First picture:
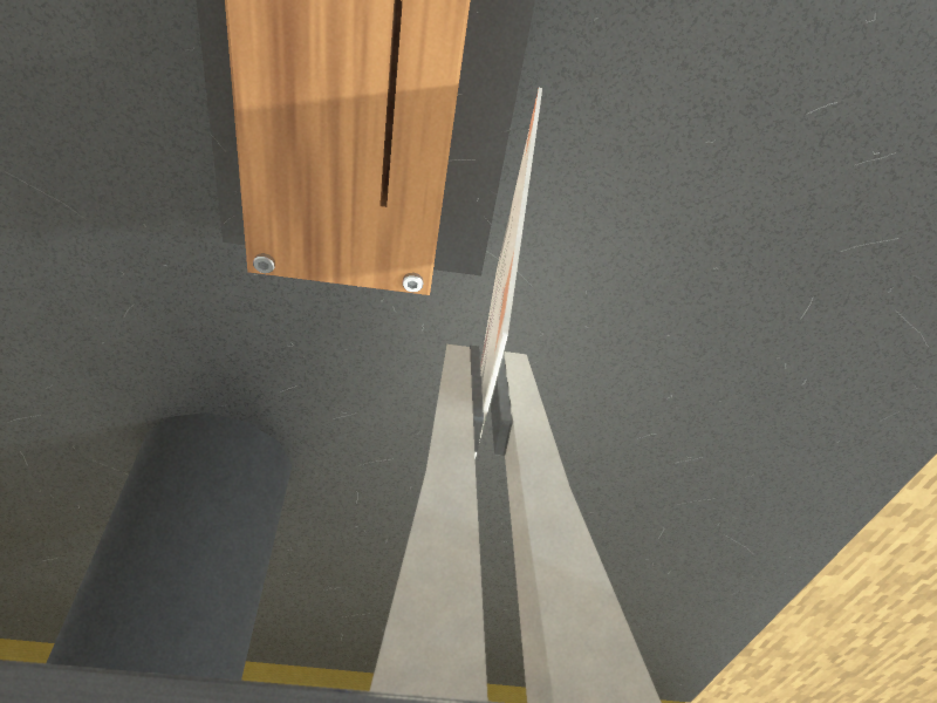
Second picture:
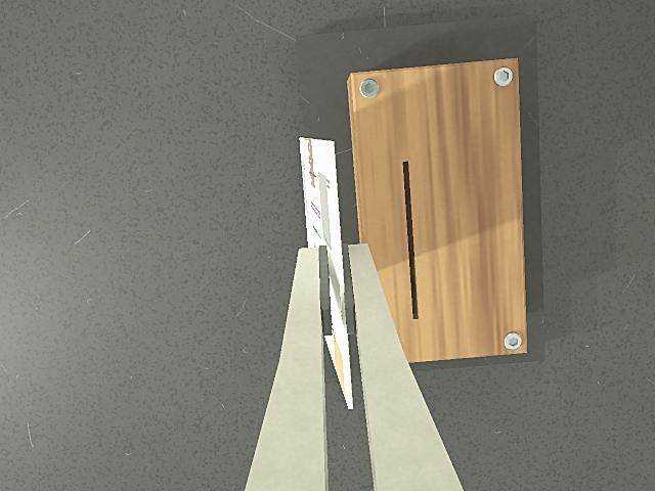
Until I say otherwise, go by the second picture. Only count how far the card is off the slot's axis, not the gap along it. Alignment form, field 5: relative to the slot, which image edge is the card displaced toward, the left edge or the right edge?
Left edge

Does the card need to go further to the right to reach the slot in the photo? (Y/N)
Y

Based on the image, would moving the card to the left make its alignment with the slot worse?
Yes

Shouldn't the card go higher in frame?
No

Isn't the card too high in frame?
Yes

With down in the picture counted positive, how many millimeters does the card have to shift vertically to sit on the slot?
8.4 mm

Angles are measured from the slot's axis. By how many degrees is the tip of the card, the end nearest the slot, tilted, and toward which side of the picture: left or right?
6.0° to the left

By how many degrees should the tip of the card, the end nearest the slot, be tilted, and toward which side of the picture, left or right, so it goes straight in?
6.0° to the right

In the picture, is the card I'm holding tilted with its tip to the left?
Yes
